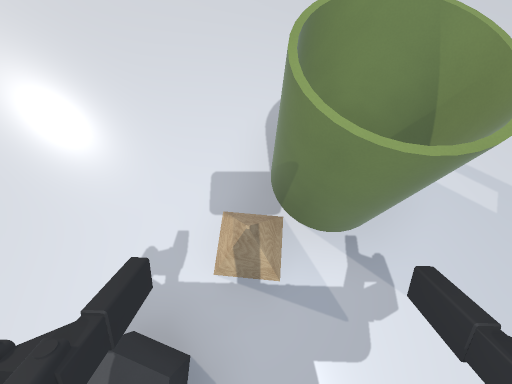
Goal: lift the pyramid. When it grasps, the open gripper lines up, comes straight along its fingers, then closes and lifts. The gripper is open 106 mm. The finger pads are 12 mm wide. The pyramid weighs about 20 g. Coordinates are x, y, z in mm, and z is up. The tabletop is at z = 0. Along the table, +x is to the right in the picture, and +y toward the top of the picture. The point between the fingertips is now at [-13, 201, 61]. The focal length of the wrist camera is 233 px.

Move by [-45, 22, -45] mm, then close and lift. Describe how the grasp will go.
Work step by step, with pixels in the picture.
Open fingertips: [114, 239] and [283, 245]
Their height above the table: 16 mm
Way in: clear.
The fingers overlap it by 16 mm from their tips.
Width at the pads: 34 mm
Once gripped, the pads press on it about 25° from head-on.
Weight: about 20 g
Center of mass: [249, 240]
The pads can hold that.
Answer: It's held firmly, and lifts cleanly.
